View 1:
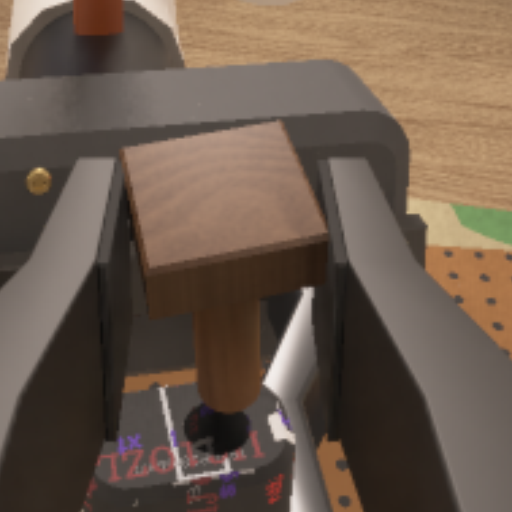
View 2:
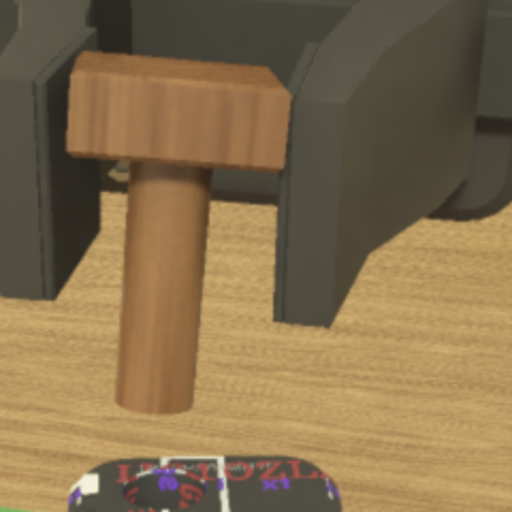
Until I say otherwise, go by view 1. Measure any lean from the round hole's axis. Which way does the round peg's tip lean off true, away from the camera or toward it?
Away
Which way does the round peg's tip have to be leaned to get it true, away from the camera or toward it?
Toward
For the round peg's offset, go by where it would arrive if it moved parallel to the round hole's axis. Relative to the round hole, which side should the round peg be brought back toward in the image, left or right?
Left
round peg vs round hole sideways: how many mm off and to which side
1.2 mm, right
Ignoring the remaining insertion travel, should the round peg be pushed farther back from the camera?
Yes.
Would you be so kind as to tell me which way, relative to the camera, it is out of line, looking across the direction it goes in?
Toward the camera
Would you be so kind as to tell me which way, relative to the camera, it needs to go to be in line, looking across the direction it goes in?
Away from the camera
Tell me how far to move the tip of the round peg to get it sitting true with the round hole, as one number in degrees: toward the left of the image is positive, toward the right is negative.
3°
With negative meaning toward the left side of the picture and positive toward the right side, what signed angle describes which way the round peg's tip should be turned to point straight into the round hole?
-3°
